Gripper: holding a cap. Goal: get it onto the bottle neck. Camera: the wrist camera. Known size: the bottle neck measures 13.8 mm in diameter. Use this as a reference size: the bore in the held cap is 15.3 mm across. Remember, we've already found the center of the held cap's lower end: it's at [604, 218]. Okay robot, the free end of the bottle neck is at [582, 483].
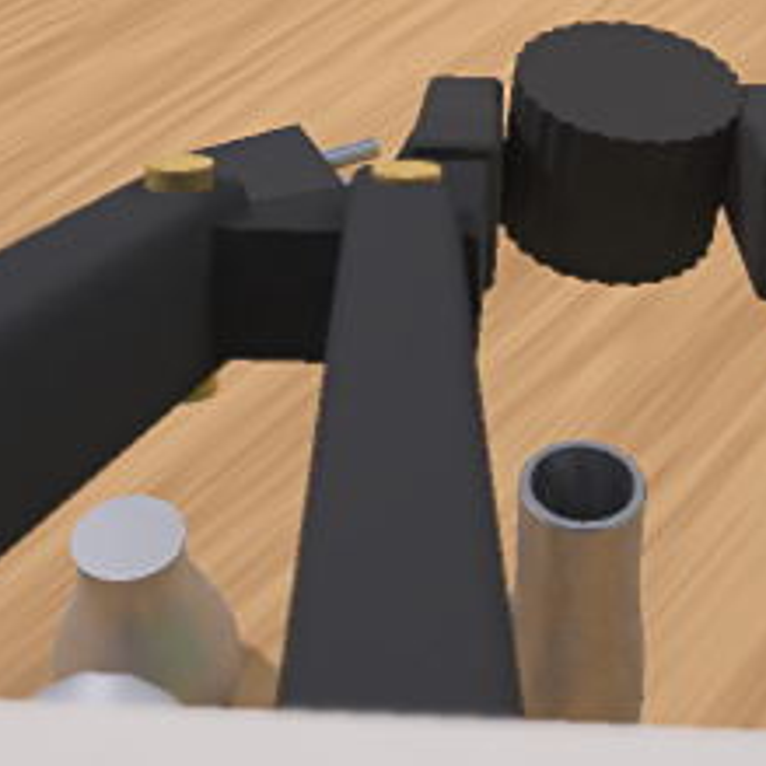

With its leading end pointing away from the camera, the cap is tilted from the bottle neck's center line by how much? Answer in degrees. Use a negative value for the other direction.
-1

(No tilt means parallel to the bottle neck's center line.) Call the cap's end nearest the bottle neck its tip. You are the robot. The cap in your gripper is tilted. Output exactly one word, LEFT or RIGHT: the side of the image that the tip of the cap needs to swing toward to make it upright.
RIGHT

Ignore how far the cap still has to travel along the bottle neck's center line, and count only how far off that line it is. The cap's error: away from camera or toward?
Toward the camera.

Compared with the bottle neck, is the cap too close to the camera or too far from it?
Too close

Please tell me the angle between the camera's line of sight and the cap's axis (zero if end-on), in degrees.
55°

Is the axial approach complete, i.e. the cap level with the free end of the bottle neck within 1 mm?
No

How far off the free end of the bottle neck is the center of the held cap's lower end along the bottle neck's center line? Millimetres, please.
41 mm

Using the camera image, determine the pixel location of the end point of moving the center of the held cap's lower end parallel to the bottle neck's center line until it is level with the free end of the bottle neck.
[585, 536]
